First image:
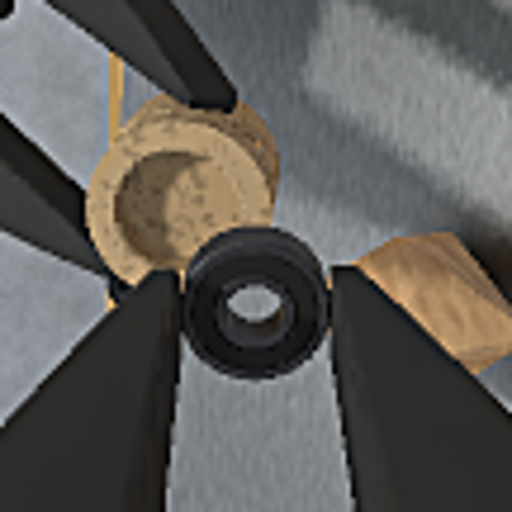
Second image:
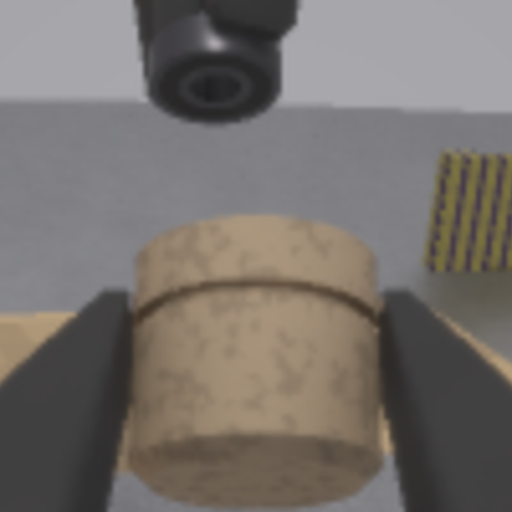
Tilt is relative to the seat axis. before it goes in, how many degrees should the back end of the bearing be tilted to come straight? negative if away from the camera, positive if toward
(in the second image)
+4.0°
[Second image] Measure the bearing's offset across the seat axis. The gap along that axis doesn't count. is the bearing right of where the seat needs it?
no
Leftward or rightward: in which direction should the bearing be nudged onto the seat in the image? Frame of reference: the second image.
Rightward
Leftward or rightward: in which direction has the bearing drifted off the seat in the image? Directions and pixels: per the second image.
Leftward
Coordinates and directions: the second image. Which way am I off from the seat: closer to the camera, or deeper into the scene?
Deeper into the scene.
